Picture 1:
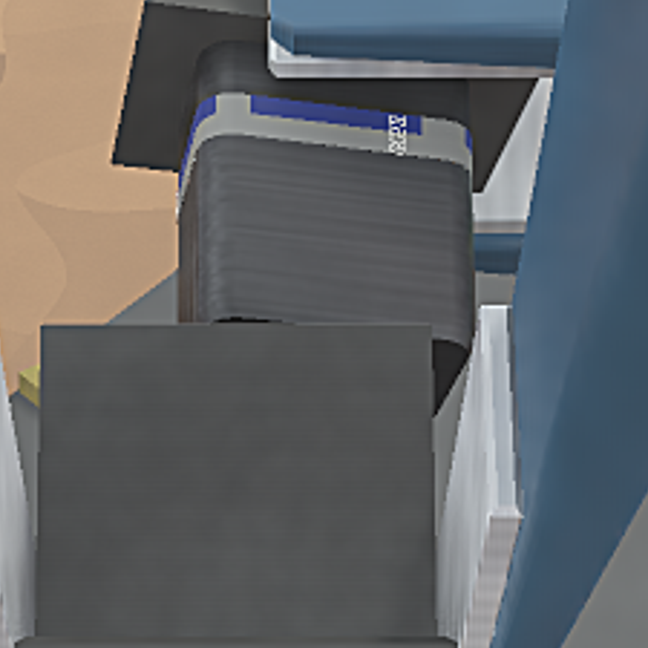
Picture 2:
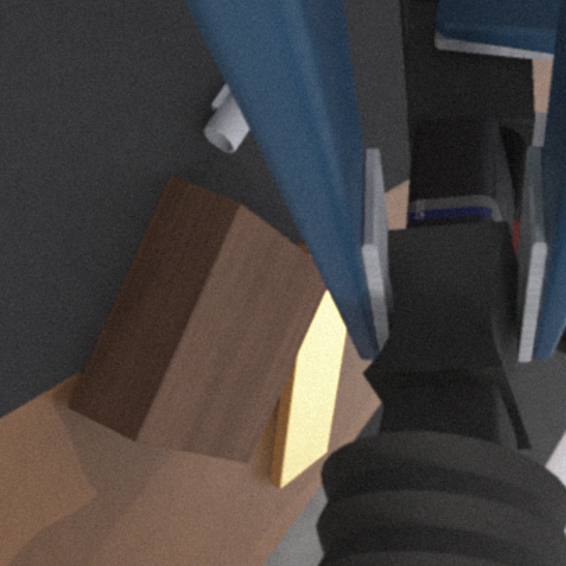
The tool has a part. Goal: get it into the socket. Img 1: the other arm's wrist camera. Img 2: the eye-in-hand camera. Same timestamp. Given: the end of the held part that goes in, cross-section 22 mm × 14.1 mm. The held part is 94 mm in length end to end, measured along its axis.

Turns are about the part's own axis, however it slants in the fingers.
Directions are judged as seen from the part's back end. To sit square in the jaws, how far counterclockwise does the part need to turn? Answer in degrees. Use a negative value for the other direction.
-11
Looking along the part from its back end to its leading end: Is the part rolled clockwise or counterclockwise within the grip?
Counterclockwise
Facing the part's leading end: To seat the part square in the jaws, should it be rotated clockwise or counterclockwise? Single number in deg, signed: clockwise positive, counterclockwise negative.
-11
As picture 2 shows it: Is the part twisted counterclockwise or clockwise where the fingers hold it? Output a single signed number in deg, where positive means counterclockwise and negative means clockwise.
11
